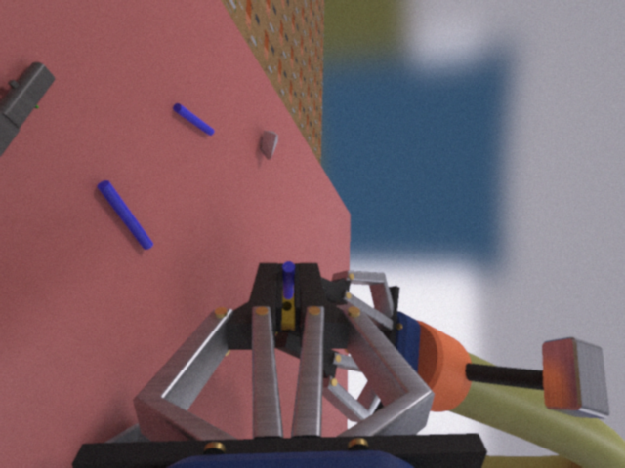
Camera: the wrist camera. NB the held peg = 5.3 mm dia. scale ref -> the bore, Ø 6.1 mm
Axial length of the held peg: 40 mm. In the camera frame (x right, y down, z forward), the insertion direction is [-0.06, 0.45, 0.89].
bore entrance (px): (286, 306)
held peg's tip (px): (288, 294)
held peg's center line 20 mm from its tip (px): (288, 282)
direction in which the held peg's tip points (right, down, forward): [-0.06, 0.45, 0.89]
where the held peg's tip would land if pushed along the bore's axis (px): (287, 309)

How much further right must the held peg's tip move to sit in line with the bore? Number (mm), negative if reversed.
-1

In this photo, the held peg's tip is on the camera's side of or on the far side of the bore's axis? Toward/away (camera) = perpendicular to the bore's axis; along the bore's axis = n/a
camera's side

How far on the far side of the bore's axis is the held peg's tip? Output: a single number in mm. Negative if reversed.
-2

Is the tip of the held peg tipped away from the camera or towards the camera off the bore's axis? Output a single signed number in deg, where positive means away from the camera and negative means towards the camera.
0.0

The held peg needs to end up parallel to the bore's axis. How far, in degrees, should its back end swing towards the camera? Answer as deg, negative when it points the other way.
0.0
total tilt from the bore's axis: 0.0°
